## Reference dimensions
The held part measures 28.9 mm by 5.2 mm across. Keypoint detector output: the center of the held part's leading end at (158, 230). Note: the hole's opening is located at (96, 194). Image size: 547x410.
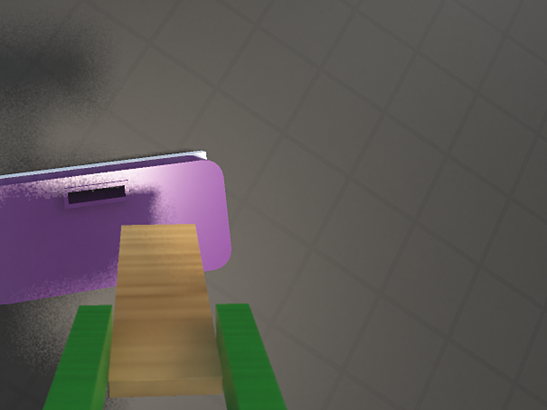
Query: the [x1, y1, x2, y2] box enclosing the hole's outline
[67, 185, 125, 204]
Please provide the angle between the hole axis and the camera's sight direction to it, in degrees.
9°
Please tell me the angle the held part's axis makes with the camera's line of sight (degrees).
28°
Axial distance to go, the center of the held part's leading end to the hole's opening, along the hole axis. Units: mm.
Unclear when looking along the axis: about 60 to 91 mm. A side view would settle it.
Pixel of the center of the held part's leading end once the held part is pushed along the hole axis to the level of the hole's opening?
(134, 200)
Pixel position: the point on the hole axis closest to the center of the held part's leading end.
(108, 222)
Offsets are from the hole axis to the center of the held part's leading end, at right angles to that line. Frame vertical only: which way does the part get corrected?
Toward the top
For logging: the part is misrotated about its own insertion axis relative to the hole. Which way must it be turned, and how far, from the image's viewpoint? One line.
counterclockwise 4 degrees
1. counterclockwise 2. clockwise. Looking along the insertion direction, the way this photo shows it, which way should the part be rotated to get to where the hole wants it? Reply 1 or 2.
1
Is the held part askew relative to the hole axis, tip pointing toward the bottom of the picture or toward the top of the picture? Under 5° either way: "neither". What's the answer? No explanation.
up
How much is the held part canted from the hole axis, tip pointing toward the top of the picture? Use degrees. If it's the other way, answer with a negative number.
16
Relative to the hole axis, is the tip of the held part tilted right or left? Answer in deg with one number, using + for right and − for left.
8
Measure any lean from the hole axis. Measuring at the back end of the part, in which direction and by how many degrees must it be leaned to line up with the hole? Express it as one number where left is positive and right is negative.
-8°
